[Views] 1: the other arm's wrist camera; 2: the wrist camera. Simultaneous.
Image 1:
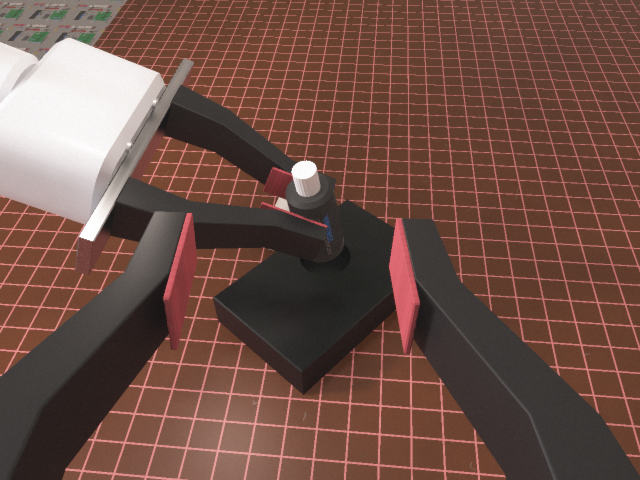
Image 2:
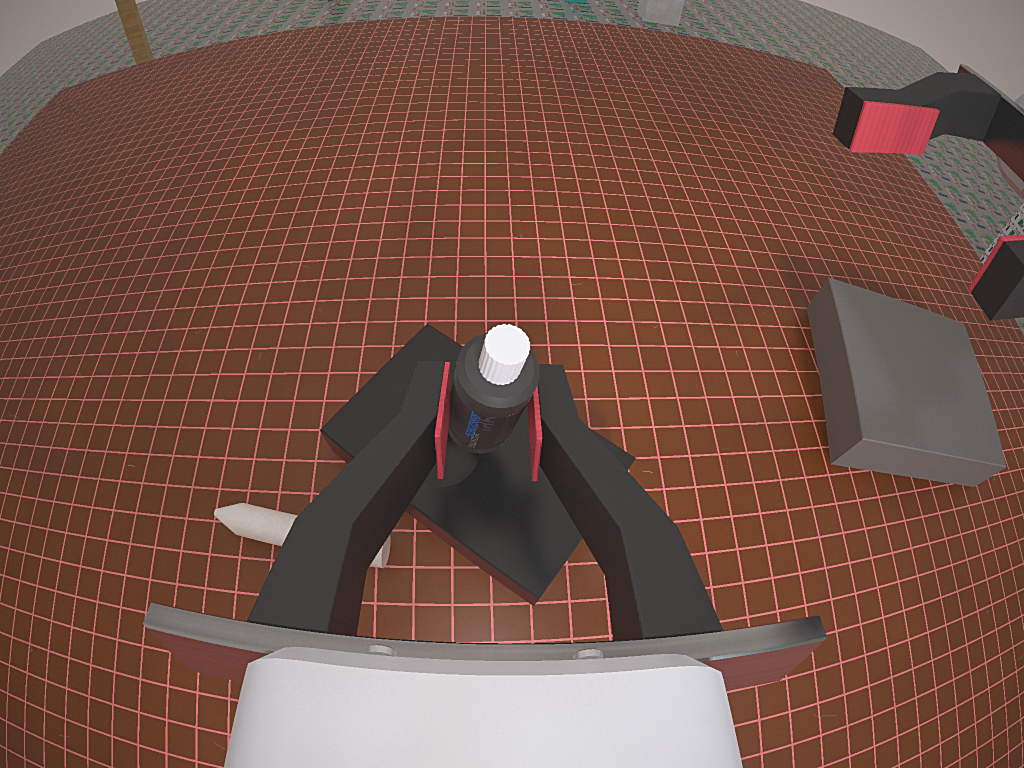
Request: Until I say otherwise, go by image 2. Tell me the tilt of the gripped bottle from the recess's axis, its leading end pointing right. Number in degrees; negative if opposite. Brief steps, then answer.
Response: Leading end at [478, 423]
50 mm back along its center line: [502, 358]
If it were straight, that would be at [477, 338]
The difference has a component of 21.9 px right
At about 3.8 px/mm, that's 21.9 / 3.8 = 5.8 mm
Its upper end leans asin(5.8 / 50) = 7° that way, so its leading end points left
Answer: -7
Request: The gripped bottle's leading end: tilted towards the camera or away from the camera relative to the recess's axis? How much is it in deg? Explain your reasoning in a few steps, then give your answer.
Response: Leading end at [478, 423]
50 mm back along its center line: [502, 358]
If it were straight, that would be at [477, 338]
The difference has a component of 20.9 px towards the camera
At about 3.14 px/mm, that's 20.9 / 3.14 = 6.7 mm
Its upper end leans asin(6.7 / 50) = 8° that way, so its leading end points away from the camera
Answer: away, 8°
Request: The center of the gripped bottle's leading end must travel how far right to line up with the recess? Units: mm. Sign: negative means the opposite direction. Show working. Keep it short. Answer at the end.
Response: Leading end at [478, 423], recess at [441, 451]
Gap along the axis ≈ 22.9 mm
Pushed straight in, it lands at [479, 450]
Its miss has a component of 37.6 px right
Scale that way ≈ 2.59 px/mm
Offset = 37.6 / 2.59 = 14.5 mm
Answer: -14.5
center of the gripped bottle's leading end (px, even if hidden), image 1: [322, 246]
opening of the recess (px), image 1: [325, 256]
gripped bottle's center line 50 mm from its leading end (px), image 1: [307, 181]
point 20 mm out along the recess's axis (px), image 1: [324, 231]
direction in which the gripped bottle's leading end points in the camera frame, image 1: [0.15, 0.61, 0.78]
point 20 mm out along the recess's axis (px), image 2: [437, 428]
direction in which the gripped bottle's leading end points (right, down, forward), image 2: [-0.18, 0.40, 0.90]
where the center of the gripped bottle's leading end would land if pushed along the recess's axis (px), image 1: [323, 275]
